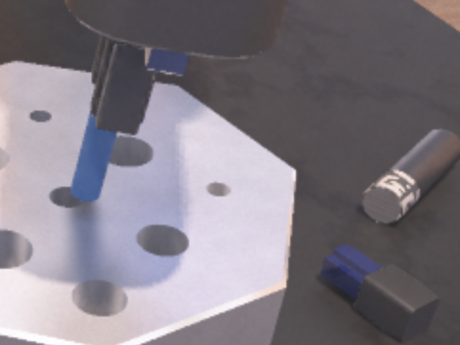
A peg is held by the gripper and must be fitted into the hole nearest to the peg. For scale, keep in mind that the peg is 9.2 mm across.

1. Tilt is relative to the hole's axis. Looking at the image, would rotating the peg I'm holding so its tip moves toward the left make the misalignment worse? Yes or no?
Yes
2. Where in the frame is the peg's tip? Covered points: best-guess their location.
(84, 194)
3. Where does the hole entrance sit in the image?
(66, 197)
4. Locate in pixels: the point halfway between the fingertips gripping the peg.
(116, 97)
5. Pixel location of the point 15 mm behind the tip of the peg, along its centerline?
(95, 154)
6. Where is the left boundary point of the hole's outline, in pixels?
(48, 195)
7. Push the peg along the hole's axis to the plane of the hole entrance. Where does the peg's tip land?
(83, 200)
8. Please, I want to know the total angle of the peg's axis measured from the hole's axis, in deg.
6.8
